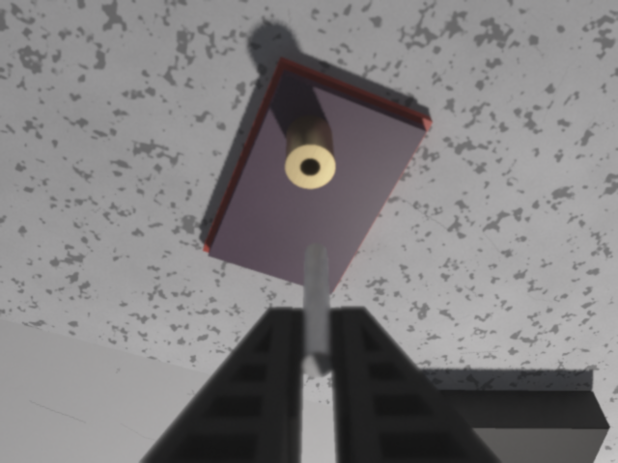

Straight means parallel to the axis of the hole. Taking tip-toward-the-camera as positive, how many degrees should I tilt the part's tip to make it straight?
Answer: 12 degrees
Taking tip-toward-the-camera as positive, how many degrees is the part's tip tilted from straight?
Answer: -12 degrees
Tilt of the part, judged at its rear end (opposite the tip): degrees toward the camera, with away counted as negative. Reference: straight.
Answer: 12°
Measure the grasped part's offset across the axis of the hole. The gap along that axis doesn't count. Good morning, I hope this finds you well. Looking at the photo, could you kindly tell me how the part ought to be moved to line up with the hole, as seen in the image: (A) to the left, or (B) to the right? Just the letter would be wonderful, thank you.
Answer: A
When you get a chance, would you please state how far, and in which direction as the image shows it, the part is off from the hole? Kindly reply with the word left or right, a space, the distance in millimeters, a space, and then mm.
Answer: right 0.9 mm
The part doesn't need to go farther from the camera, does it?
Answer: No, it doesn't.
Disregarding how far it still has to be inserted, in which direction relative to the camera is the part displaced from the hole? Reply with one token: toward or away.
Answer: away
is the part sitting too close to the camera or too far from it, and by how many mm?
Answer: too far from the camera, 3.2 mm
